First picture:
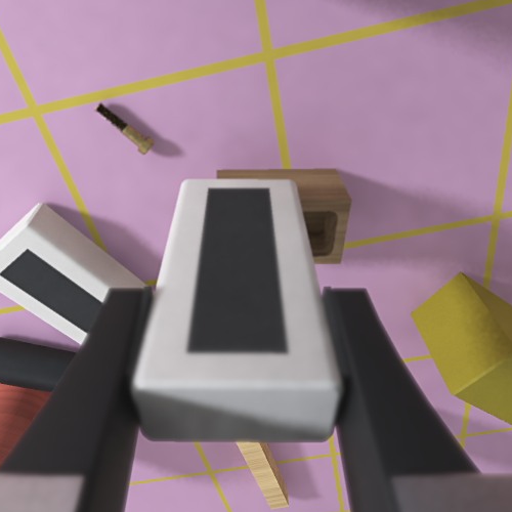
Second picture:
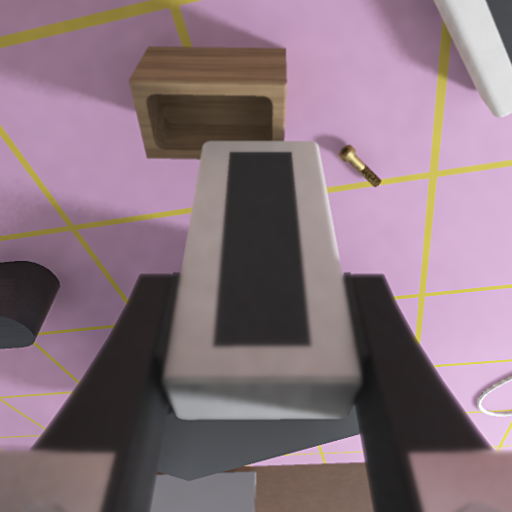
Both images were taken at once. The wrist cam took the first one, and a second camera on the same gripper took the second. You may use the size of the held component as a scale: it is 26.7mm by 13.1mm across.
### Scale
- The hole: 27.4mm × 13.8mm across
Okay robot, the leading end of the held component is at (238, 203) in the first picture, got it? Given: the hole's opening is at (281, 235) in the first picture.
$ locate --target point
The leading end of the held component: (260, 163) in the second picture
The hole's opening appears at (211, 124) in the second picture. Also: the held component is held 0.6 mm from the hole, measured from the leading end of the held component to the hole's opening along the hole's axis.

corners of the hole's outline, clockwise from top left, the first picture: (227, 212), (339, 211), (332, 256), (228, 258)
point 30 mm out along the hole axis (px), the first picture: (298, 317)
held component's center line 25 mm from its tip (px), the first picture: (238, 265)
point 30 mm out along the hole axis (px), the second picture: (191, 213)
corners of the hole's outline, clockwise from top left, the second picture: (144, 93), (273, 95), (272, 151), (155, 149)
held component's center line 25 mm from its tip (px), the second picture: (261, 237)
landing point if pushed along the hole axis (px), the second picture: (260, 162)
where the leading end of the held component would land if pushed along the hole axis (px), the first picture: (238, 201)
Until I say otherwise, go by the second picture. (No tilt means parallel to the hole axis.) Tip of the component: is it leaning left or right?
Left.
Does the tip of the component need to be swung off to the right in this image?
Yes.
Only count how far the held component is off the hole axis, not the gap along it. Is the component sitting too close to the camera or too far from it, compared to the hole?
Too far
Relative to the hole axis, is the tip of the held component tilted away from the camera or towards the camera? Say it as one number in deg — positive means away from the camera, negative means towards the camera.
0
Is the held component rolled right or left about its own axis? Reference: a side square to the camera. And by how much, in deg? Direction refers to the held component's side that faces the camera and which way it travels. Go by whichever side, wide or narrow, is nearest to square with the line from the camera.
0°
